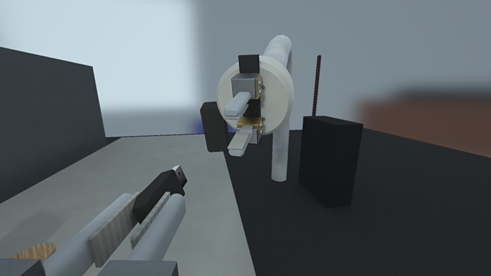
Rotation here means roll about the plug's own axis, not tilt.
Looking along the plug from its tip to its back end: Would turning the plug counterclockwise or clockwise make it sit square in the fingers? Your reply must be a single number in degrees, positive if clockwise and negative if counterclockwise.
-18.5
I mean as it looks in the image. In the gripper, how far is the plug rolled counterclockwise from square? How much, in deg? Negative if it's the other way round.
18.5
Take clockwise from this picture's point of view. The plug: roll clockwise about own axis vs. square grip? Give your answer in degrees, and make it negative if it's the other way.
-18.5
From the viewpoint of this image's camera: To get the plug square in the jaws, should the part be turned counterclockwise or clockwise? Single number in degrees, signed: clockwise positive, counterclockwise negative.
18.5
